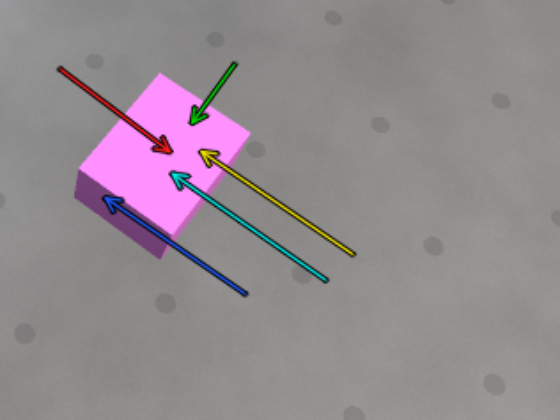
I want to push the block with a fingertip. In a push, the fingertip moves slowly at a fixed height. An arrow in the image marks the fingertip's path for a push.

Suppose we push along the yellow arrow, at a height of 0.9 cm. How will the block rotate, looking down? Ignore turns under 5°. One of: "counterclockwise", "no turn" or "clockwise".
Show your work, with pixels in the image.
The push goes from (353, 254) to (201, 151).
In the image, it goes mostly left.
The center of mass is at (160, 166).
The push's line passes above the center of mass.
Pushing left, above the center of mass, turns it counterclockwise.
Answer: counterclockwise
